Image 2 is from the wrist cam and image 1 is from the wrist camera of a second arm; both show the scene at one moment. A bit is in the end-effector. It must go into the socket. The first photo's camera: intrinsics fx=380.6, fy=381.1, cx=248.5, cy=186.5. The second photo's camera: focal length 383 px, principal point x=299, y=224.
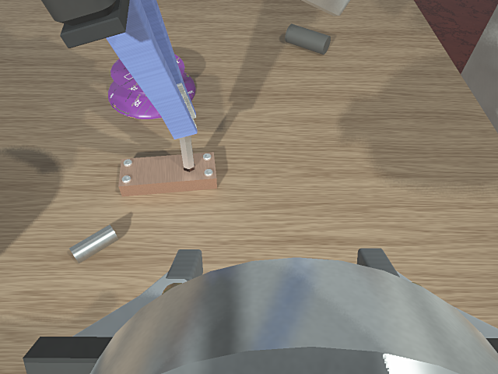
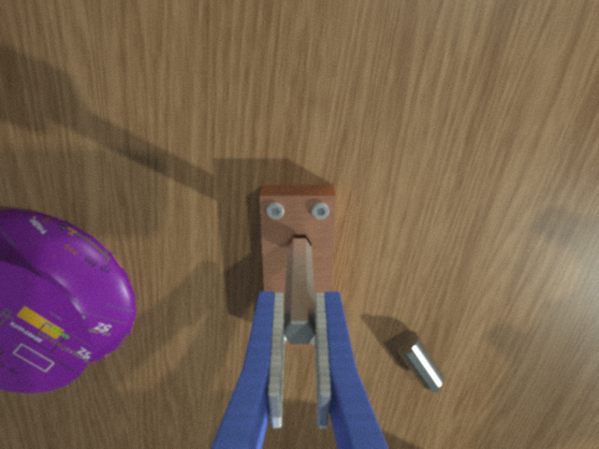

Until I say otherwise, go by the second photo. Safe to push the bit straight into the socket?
Yes. It's lined up and straight, so slide it straight in.
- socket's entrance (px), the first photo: x=189, y=167
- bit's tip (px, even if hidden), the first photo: x=188, y=165
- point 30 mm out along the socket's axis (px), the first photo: x=185, y=138
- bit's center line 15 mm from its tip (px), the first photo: x=186, y=151
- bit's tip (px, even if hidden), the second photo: x=299, y=247
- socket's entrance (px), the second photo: x=298, y=244
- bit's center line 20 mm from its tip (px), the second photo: x=299, y=276
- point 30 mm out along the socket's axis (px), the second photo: x=298, y=289
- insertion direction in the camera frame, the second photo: [0.00, -0.42, 0.91]
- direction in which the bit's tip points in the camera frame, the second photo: [0.00, -0.42, 0.91]
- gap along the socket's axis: 2.4 mm
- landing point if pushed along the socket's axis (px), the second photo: x=299, y=244
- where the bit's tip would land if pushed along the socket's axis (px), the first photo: x=189, y=167
